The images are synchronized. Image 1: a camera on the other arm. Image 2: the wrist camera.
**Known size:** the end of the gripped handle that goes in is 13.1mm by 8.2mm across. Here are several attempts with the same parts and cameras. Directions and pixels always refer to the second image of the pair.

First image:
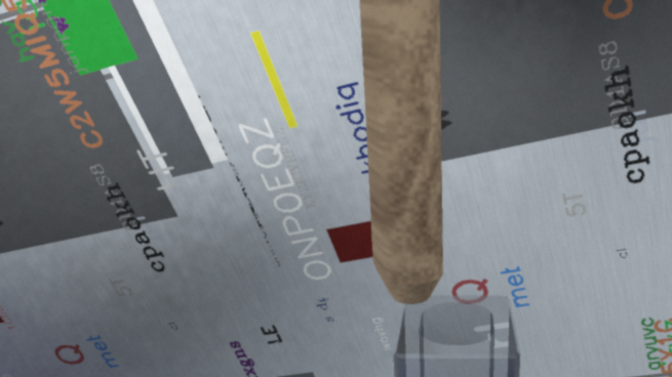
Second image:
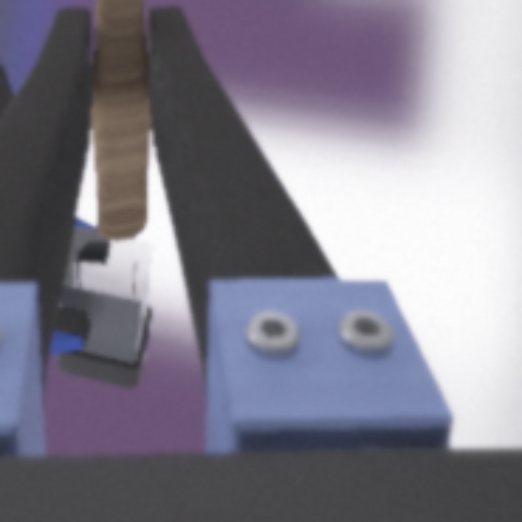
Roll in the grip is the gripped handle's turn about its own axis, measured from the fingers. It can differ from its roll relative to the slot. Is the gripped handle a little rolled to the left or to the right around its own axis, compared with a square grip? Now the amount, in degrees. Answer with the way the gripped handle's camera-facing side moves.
Right, 8.5°
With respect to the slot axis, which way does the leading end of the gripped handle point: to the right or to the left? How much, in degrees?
Right, 1.9°
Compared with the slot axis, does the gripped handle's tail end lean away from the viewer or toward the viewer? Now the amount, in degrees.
Away, 0.8°
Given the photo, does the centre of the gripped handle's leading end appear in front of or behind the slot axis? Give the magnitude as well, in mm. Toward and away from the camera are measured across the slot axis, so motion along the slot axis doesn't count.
Behind, 6.3 mm
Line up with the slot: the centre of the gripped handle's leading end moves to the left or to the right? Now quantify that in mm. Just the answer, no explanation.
Left, 3.8 mm
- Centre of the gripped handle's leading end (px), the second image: [122, 232]
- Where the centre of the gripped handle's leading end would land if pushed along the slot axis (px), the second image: [122, 239]

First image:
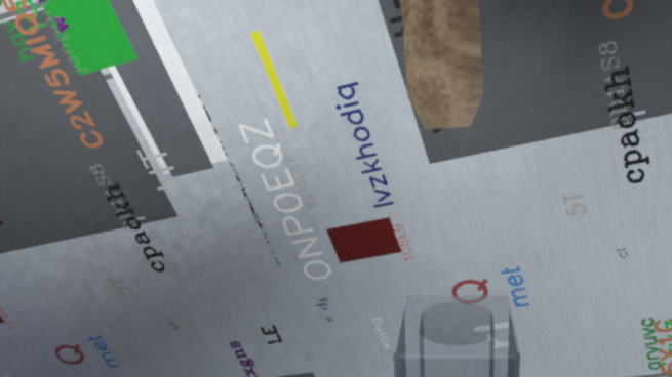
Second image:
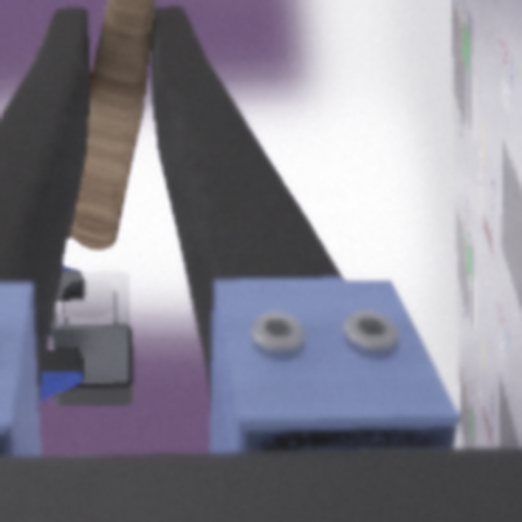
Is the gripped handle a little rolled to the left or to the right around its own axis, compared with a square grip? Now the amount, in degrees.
Left, 15.7°
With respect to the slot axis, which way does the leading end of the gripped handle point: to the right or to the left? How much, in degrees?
Left, 7.4°
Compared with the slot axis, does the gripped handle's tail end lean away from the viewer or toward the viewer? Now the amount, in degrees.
Away, 2.8°
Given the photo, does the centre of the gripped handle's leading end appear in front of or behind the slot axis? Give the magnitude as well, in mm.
Behind, 1.0 mm
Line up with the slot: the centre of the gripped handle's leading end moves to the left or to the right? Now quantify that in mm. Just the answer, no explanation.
Left, 1.7 mm
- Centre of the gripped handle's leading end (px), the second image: [91, 242]
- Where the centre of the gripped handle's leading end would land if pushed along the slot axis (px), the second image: [95, 293]

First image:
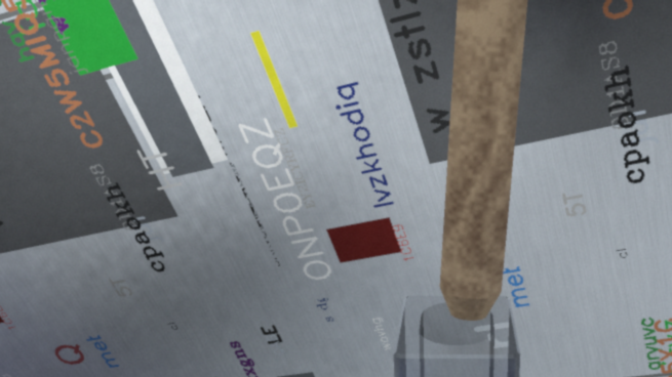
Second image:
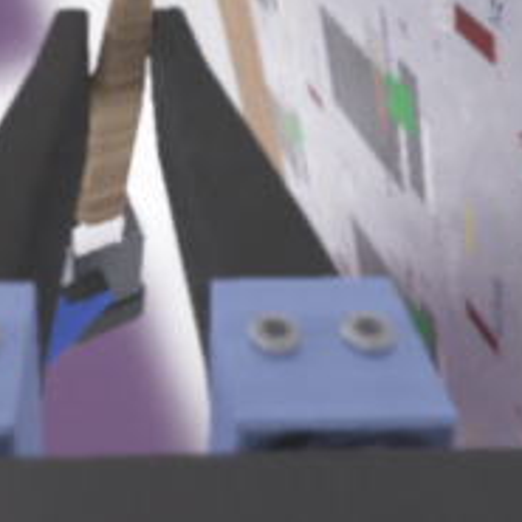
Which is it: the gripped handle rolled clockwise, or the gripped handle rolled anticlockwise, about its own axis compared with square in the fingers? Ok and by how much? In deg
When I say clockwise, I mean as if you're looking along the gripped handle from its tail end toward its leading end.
Anticlockwise, 21.1°
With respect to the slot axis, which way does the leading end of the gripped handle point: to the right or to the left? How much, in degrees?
Left, 3.7°
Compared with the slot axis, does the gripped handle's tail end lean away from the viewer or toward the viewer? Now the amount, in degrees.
Toward, 2.4°
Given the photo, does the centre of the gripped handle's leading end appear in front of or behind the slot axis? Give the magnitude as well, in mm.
In front, 1.9 mm
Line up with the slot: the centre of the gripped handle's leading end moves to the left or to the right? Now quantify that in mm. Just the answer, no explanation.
Right, 0.2 mm
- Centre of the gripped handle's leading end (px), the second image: [98, 216]
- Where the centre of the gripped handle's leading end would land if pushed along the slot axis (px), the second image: [98, 221]

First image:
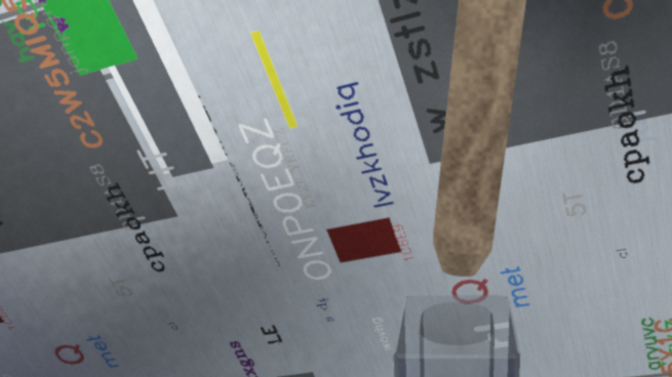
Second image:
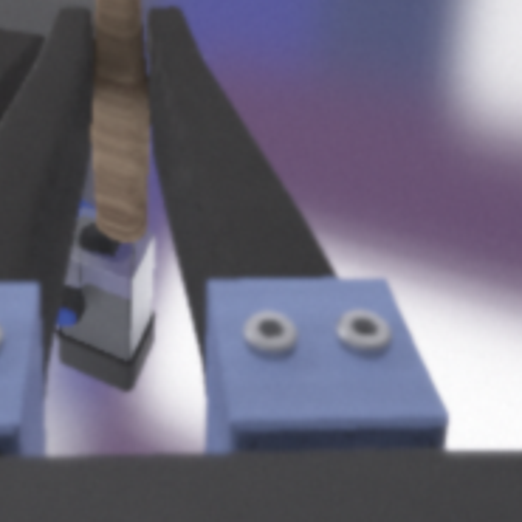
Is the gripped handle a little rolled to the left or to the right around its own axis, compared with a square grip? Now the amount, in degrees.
Left, 23.2°
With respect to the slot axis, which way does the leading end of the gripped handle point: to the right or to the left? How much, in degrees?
Right, 0.9°
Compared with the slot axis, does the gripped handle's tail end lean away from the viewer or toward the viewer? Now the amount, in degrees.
Toward, 6.8°
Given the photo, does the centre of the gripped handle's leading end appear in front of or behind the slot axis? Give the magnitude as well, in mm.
In front, 2.1 mm
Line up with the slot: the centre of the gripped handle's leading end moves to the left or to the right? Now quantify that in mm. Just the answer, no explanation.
Left, 4.0 mm
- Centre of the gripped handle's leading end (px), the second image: [121, 232]
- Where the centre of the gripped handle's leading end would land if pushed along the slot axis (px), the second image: [121, 248]

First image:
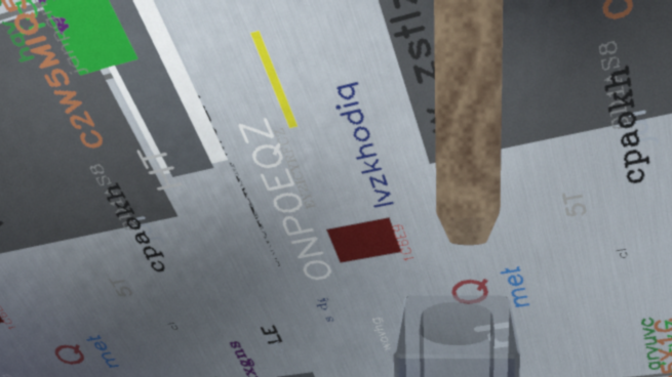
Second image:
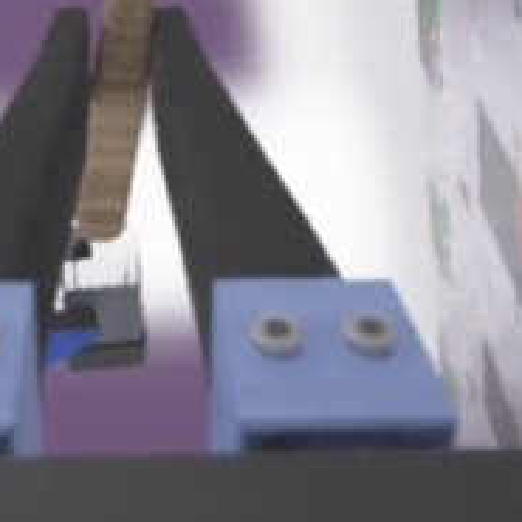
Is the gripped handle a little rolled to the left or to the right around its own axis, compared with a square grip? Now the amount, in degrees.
0.0°
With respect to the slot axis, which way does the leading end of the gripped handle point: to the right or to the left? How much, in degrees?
Left, 5.6°
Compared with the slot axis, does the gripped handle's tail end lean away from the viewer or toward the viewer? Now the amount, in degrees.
Away, 0.4°
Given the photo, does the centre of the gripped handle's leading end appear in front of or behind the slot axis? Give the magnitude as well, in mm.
In front, 1.6 mm
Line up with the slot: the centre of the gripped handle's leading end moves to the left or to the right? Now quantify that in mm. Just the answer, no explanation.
0.0 mm
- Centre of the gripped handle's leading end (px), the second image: [99, 233]
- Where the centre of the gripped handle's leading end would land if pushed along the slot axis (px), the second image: [100, 258]

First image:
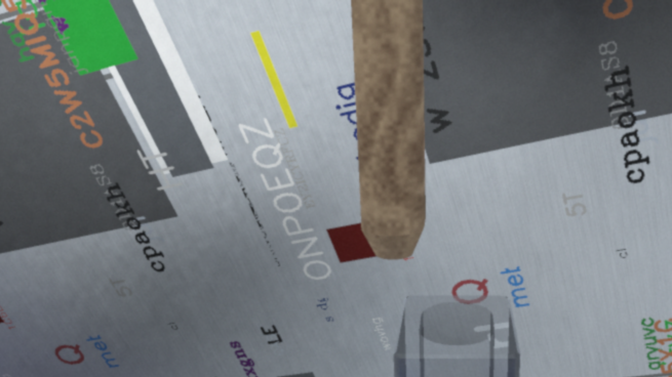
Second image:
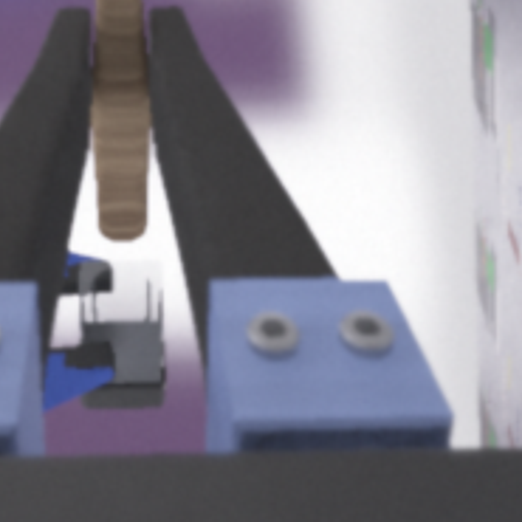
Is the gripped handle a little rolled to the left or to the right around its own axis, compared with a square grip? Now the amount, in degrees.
0.0°
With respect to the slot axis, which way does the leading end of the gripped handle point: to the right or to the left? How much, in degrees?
0.0°
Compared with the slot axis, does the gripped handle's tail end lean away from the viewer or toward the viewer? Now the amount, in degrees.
0.0°
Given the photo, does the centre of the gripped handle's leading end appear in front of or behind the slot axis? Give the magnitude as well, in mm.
Behind, 8.4 mm
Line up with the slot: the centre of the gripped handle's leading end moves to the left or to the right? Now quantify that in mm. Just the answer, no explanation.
Left, 0.6 mm
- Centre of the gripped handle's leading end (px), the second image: [122, 235]
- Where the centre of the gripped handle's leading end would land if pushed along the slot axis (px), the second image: [122, 257]
